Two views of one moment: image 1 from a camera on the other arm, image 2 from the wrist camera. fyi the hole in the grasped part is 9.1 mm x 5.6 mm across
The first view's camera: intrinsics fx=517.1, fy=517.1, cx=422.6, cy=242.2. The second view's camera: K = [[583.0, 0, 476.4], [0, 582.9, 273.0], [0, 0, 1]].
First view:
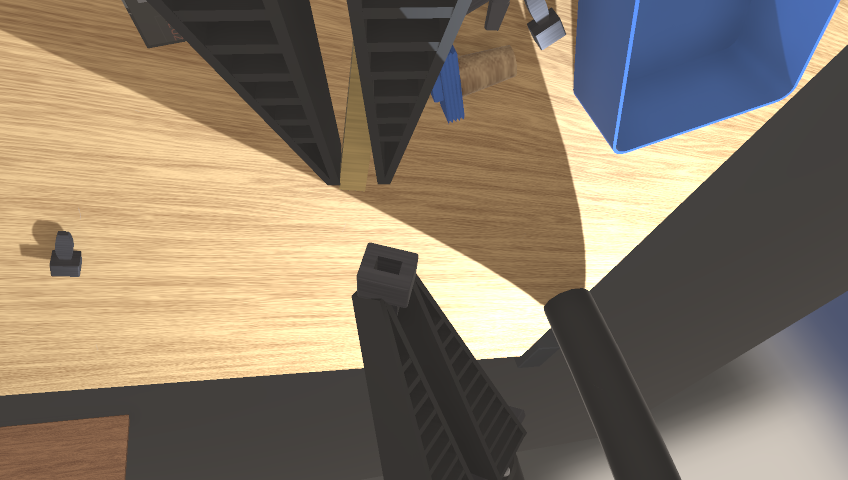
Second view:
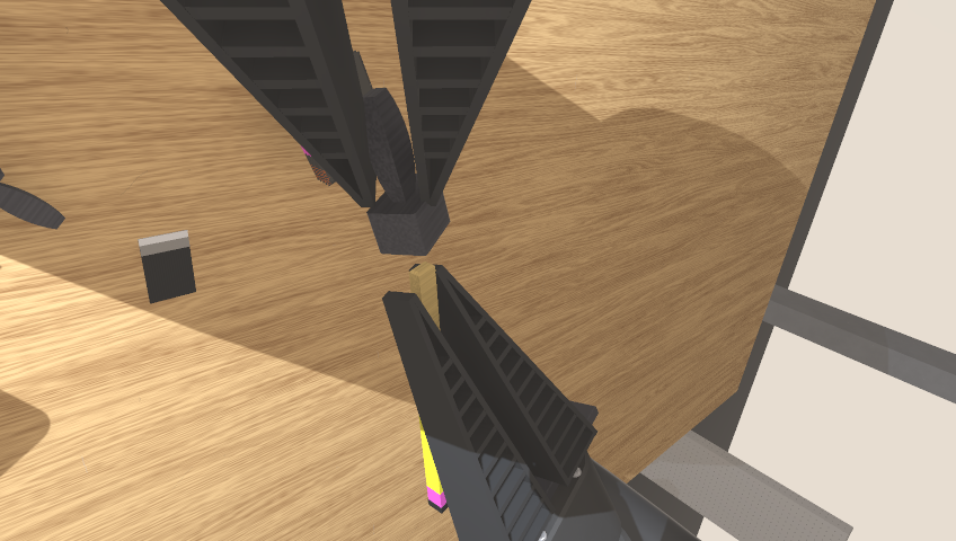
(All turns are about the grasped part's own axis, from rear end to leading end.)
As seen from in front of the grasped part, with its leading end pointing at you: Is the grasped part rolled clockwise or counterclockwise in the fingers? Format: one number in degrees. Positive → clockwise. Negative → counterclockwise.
-22
